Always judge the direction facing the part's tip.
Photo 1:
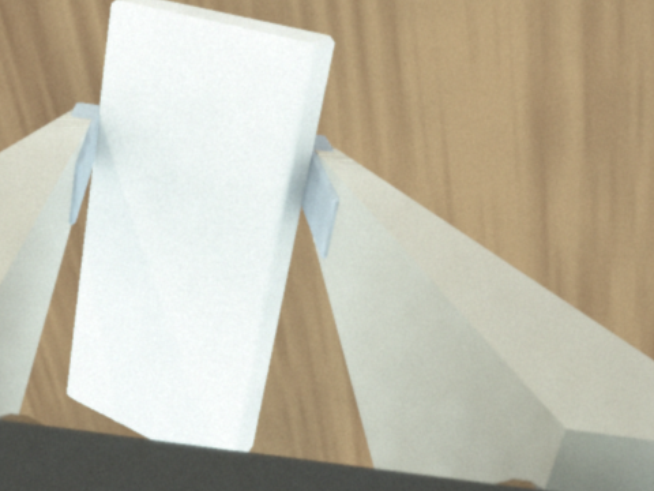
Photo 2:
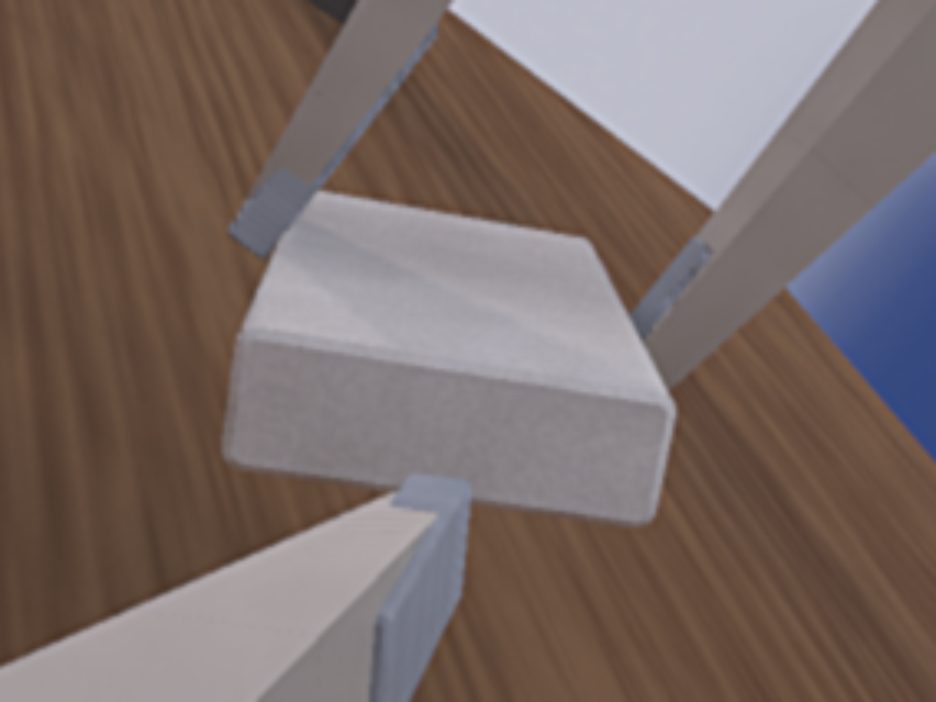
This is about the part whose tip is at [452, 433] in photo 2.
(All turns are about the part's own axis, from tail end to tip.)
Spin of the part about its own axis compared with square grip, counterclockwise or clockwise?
counterclockwise

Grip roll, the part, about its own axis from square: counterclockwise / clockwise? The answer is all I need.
counterclockwise
